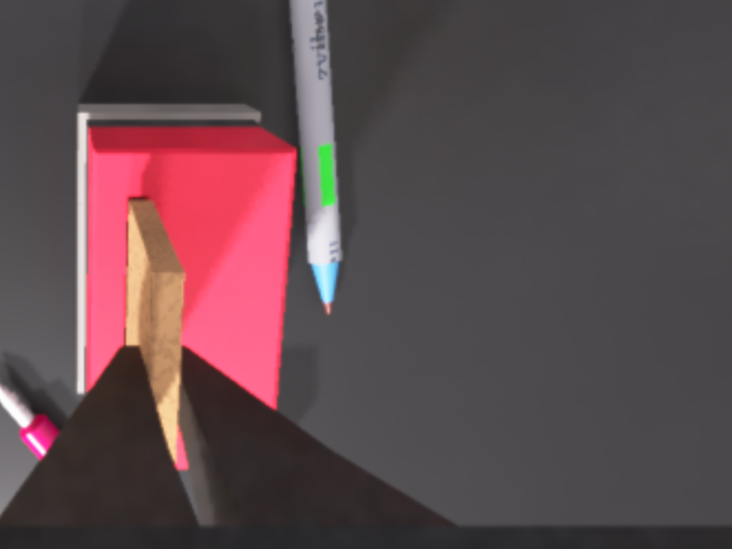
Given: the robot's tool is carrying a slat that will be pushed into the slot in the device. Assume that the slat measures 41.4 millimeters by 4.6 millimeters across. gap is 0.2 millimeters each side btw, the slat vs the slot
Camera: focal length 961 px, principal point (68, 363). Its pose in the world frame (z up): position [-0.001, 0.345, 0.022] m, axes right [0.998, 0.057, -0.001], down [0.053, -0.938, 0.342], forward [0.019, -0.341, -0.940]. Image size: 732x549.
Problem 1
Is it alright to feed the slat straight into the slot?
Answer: Yes. It's lined up and straight, so push it straight in.

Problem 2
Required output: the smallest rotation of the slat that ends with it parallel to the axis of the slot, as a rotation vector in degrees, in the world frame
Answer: [0, 0, 0]

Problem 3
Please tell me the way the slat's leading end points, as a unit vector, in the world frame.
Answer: [0.00, 0.00, -1.00]

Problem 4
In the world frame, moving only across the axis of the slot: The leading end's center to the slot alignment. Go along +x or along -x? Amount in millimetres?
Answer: 0.1 mm -x

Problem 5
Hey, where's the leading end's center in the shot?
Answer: (138, 301)

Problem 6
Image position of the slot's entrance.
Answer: (136, 297)

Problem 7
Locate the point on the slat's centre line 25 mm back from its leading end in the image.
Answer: (147, 340)

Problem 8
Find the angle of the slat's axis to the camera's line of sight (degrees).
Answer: 17

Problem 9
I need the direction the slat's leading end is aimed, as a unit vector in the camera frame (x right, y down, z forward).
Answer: [0.00, -0.34, 0.94]

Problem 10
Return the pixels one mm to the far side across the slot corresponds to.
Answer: 4.6

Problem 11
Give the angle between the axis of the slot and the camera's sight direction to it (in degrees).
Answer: 17

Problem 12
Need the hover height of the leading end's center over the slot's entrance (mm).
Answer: 2.9

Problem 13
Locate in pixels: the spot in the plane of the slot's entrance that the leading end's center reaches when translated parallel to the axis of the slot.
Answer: (137, 297)
